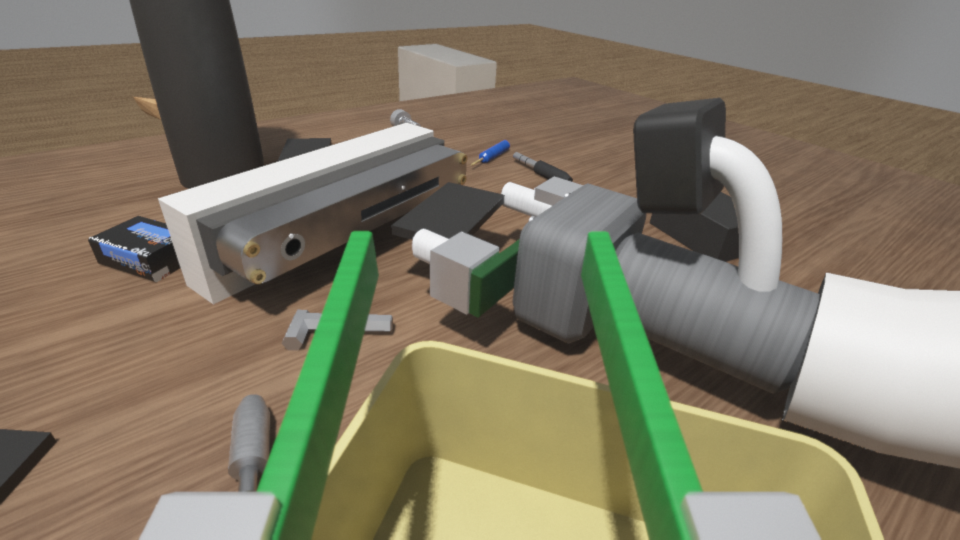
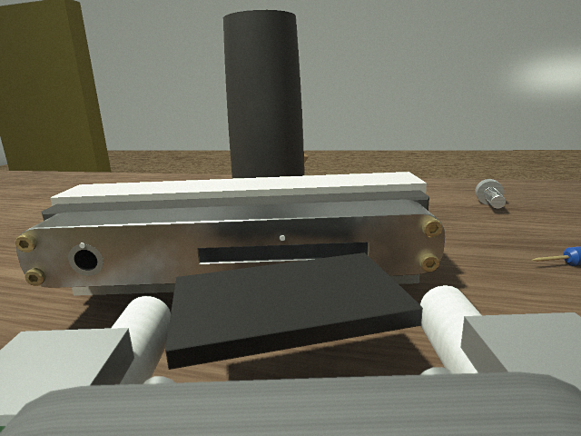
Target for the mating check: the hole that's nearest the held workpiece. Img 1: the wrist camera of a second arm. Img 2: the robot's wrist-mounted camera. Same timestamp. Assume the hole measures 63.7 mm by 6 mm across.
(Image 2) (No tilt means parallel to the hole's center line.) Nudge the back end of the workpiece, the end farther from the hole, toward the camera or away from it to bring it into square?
Away from it
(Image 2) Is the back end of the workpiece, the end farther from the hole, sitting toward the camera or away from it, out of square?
Toward the camera
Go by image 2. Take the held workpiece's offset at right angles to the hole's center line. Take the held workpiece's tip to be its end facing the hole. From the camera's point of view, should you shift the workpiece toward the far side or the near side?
The far side
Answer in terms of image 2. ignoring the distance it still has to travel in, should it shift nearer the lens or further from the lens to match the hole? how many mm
further from the lens, 1 mm
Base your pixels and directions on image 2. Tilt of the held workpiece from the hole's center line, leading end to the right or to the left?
Left
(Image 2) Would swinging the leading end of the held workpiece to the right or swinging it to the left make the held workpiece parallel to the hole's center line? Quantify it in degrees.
Right, 12.1°
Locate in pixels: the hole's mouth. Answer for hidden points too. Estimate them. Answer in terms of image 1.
[403, 197]
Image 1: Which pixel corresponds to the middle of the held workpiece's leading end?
[422, 205]
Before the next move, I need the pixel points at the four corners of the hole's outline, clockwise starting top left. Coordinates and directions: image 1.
[361, 211], [438, 176], [438, 185], [362, 221]
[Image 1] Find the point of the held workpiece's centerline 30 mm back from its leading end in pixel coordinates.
[471, 218]
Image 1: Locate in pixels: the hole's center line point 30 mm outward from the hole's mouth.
[443, 213]
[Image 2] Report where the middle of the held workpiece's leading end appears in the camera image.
[275, 271]
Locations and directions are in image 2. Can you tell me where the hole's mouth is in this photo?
[283, 252]
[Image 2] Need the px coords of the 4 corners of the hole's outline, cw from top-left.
[197, 248], [368, 242], [367, 257], [199, 263]
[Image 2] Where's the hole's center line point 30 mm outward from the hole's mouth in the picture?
[282, 293]
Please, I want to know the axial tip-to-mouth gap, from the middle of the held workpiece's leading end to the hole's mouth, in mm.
17 mm
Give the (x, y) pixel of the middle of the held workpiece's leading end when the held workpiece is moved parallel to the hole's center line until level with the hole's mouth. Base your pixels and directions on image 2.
[276, 251]
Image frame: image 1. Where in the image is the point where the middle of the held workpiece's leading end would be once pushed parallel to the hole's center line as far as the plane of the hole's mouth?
[400, 197]
